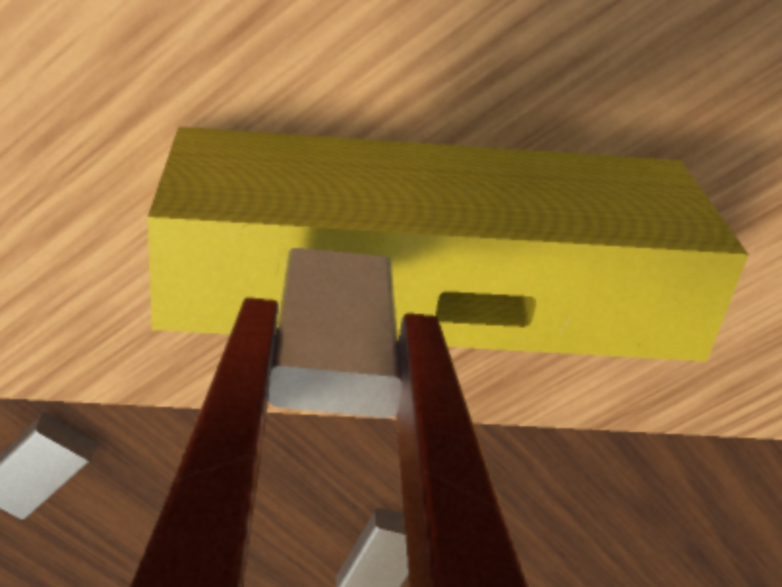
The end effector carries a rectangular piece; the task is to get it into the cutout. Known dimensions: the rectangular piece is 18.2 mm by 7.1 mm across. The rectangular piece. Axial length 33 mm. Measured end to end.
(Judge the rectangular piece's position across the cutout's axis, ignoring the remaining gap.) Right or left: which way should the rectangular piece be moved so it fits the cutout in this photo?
right
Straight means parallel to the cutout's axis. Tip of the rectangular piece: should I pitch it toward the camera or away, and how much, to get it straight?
Toward, 7°
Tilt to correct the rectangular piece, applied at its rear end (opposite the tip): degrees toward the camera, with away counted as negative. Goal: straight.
-7°
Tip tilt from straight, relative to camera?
7° away from the camera.
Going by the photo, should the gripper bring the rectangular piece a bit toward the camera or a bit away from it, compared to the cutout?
A bit away from the camera, 17.8 mm.
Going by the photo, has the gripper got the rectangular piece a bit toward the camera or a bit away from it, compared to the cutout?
A bit toward the camera, 17.8 mm.
